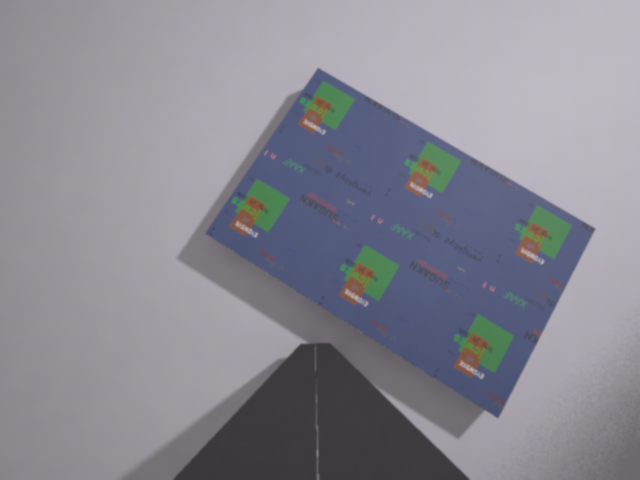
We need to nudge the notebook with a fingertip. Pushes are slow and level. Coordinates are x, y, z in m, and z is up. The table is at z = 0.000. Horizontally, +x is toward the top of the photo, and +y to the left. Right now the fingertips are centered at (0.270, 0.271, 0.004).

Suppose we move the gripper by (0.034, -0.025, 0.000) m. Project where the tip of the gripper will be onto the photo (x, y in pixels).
(374, 279)

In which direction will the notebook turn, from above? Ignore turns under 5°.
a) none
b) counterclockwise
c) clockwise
a

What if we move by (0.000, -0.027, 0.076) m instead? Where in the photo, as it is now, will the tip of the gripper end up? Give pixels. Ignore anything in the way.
(440, 417)
